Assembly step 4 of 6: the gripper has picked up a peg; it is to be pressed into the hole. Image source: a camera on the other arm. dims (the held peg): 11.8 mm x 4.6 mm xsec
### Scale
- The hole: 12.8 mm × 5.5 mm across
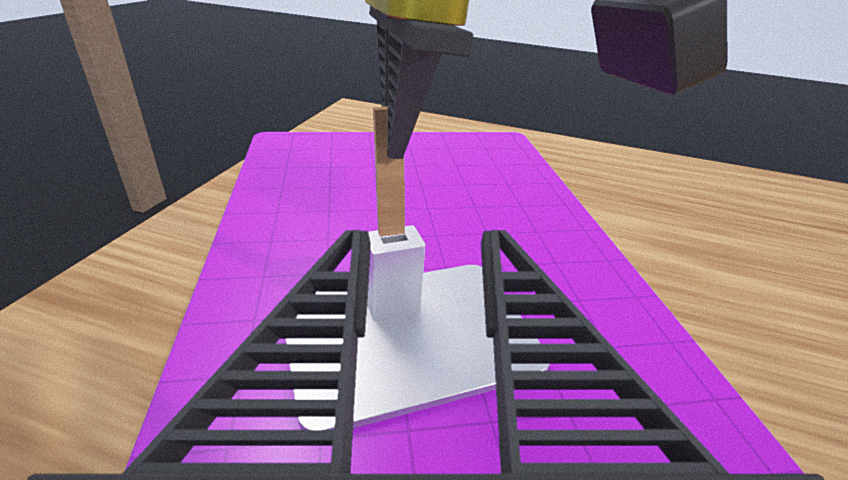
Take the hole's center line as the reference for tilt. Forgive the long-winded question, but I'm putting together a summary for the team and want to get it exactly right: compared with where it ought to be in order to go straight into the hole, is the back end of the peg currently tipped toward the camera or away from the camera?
Away
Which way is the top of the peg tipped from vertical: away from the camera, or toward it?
away
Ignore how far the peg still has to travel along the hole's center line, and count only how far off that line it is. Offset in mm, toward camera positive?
5.8 mm
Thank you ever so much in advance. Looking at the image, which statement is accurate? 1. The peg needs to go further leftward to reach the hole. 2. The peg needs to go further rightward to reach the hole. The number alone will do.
2
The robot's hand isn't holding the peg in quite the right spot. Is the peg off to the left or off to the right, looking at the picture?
It's off to the left.
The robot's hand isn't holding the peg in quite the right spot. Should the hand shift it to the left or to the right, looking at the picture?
It should shift it to the right.
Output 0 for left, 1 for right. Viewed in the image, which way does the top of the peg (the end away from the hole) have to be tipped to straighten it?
1
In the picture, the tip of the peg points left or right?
right
